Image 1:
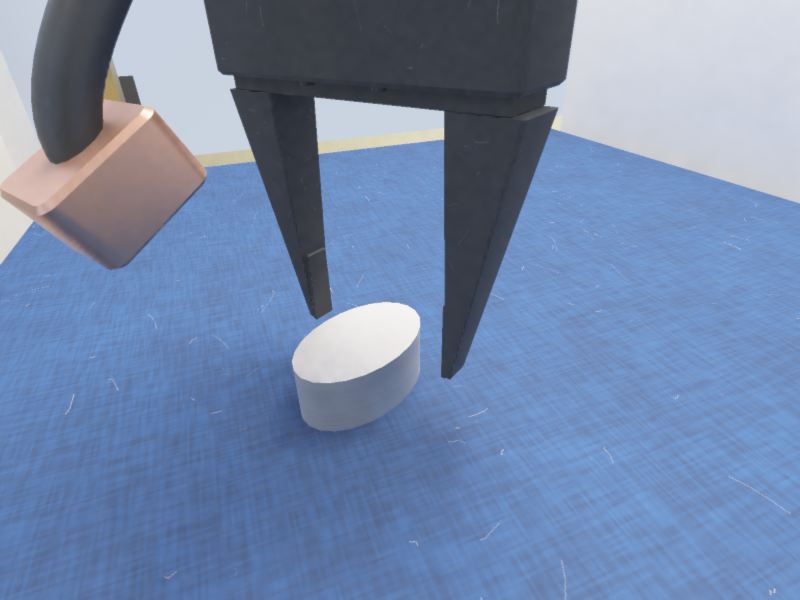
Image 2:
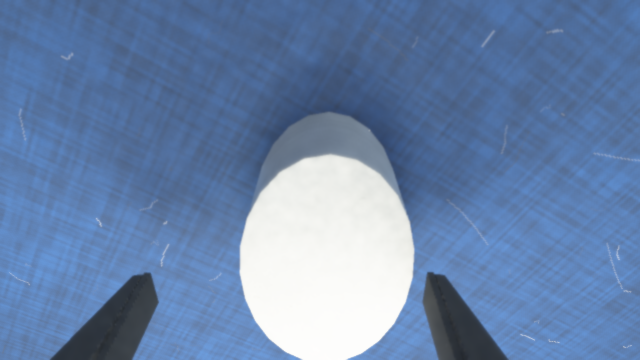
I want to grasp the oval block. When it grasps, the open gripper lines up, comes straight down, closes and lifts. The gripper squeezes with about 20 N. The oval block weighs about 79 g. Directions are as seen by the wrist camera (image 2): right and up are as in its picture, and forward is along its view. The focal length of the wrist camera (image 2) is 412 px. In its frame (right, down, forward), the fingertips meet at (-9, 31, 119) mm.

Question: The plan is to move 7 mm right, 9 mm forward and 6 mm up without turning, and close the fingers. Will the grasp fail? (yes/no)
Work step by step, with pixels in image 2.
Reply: Open fingertips: (190, 261) and (440, 260)
Their height above the table: 20 mm
Way in: clear.
The fingers overlap it by 10 mm from their tips.
Width at the pads: 48 mm
Once gripped, the pads press on it head-on.
Weight: about 79 g
Center of mass: (326, 242), 3 mm horizontally from the middle of where it's gripped
The pads can hold that.
Answer: no
